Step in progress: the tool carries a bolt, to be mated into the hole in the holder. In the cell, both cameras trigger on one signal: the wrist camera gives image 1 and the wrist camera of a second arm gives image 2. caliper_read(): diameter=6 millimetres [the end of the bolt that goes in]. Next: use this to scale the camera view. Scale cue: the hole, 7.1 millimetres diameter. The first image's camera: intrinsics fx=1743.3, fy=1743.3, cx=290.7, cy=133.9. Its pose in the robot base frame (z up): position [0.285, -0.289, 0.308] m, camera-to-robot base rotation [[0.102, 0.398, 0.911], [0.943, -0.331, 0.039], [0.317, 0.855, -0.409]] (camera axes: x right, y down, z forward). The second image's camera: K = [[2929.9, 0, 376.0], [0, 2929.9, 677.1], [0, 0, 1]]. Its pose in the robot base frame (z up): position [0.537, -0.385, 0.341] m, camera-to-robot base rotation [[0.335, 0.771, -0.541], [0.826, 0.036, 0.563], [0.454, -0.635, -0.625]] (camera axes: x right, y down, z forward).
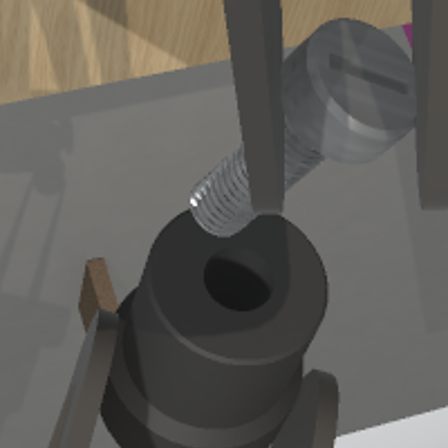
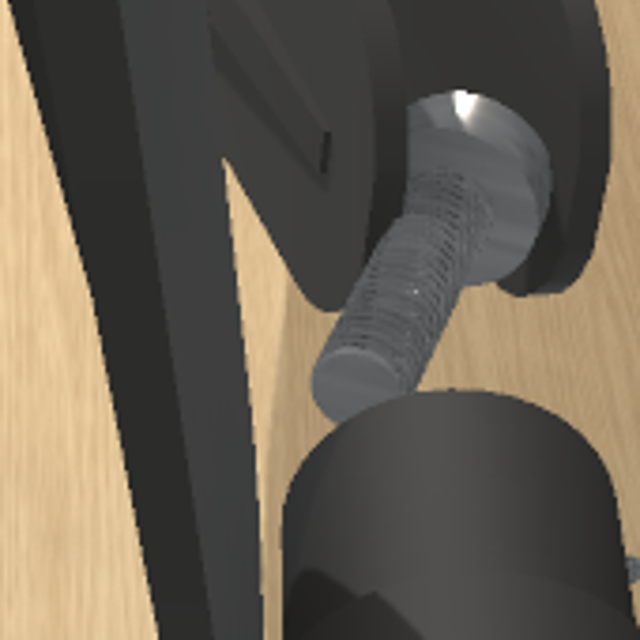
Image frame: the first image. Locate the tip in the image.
(216,208)

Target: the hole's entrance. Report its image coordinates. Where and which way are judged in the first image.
(239,279)

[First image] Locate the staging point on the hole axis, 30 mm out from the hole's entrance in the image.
(312,109)

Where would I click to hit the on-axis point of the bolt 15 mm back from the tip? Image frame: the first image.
(301,134)

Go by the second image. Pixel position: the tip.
(357,393)

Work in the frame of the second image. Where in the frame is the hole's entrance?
(449,520)

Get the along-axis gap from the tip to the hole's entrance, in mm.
11.6 mm

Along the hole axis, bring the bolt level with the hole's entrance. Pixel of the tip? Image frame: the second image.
(364,521)

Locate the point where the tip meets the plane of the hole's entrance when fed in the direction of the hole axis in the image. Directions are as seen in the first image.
(193,269)

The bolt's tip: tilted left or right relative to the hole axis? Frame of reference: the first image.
left

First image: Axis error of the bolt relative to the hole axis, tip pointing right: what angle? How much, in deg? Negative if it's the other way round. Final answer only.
-17

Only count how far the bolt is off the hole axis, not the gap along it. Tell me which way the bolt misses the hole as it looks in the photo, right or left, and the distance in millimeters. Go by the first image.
Left, 4.5 millimeters

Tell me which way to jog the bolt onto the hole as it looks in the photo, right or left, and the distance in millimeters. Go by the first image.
Right, 4.5 millimeters
